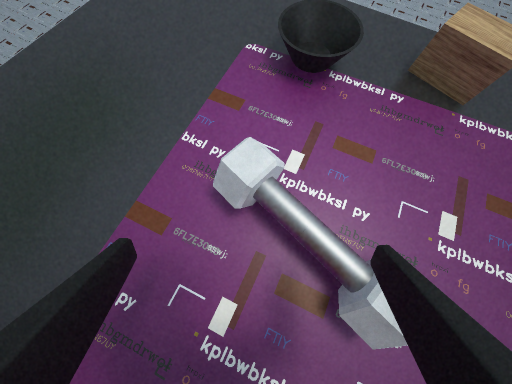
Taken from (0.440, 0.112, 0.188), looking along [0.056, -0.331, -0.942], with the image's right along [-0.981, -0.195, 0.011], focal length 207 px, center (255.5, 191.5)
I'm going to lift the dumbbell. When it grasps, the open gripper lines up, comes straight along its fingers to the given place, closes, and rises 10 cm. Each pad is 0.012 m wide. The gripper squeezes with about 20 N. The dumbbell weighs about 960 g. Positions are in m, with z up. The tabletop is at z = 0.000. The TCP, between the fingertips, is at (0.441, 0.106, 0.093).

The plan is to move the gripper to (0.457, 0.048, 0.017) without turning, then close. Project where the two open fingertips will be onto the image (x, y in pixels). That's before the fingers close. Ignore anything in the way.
(189, 184) and (309, 187)

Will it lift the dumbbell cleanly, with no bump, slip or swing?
No

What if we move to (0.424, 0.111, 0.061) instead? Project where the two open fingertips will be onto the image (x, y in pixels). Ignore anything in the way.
(189, 266) and (374, 271)

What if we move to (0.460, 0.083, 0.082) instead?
(129, 197) and (328, 203)

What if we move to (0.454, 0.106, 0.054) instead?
(147, 248) and (318, 252)

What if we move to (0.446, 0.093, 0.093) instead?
(135, 216) and (363, 222)
